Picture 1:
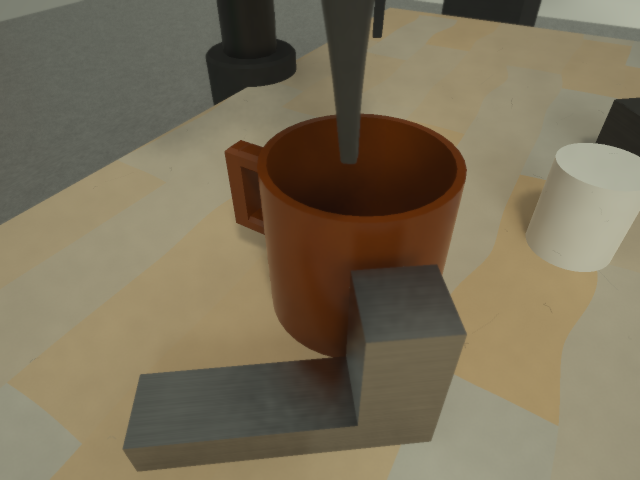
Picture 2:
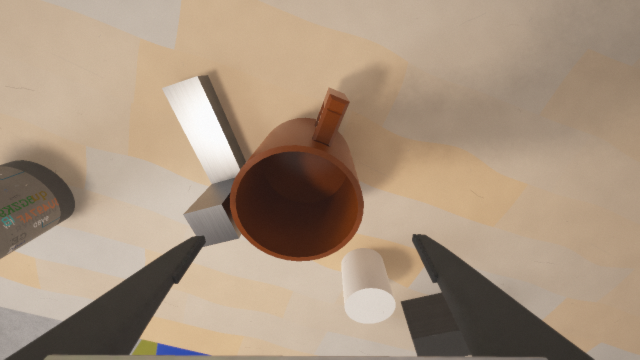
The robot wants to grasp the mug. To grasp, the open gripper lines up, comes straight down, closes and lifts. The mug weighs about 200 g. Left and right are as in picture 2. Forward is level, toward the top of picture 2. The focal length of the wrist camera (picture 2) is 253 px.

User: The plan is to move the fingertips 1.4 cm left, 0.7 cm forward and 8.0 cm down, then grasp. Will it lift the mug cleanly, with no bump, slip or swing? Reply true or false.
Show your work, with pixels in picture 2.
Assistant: Open fingertips: (229, 168) and (363, 166)
Their height above the table: 2.4 cm
Way in: clear.
The fingers overlap it by 5.2 cm from their tips.
Width at the pads: 7.9 cm
Once gripped, the pads press on it about 10° from head-on.
Weight: about 200 g
Center of mass: (305, 172), 0.6 cm horizontally from the middle of where it's gripped
The pads can hold that.
Answer: true

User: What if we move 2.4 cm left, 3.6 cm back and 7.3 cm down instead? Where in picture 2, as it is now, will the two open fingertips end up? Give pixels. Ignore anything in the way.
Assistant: (222, 218) and (348, 217)

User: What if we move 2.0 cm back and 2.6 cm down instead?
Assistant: (228, 238) and (394, 237)

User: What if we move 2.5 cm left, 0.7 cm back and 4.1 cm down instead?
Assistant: (196, 208) and (352, 206)

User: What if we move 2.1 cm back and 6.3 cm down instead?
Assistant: (245, 209) and (381, 207)

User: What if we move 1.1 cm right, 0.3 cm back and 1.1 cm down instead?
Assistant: (234, 230) and (425, 229)

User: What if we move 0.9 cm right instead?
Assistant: (223, 238) and (430, 237)

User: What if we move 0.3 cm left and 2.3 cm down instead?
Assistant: (217, 214) and (395, 212)
